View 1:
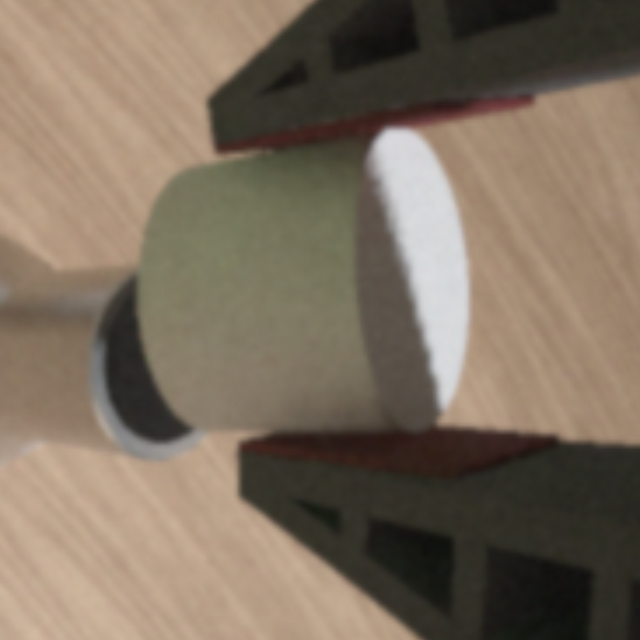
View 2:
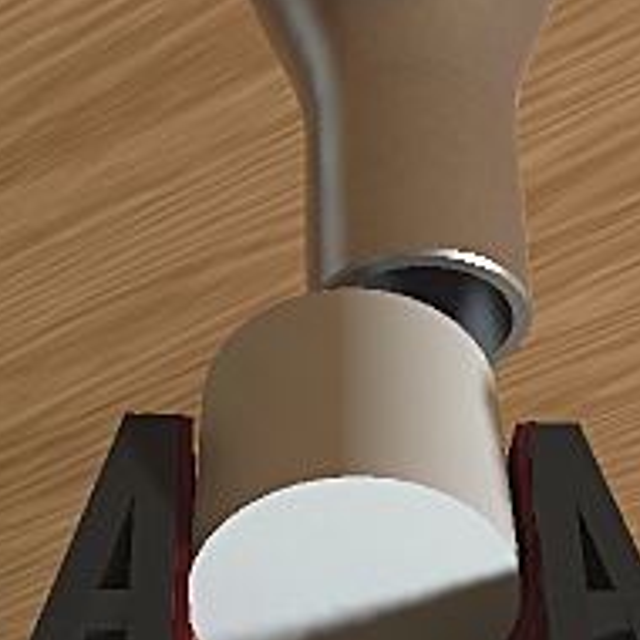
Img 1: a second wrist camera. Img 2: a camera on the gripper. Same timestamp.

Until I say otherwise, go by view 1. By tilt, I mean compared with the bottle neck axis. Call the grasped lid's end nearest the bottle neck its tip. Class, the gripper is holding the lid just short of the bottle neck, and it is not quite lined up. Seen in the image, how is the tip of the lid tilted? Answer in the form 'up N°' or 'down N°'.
down 3°
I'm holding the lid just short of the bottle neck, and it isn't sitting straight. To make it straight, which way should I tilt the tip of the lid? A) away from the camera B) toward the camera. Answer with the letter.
A
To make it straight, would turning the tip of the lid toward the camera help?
No
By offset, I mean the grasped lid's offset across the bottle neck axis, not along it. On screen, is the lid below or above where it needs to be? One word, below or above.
above
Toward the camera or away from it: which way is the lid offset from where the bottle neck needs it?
Toward
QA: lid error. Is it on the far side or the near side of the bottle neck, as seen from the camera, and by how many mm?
Near side, 1.0 mm
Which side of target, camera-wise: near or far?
Near.
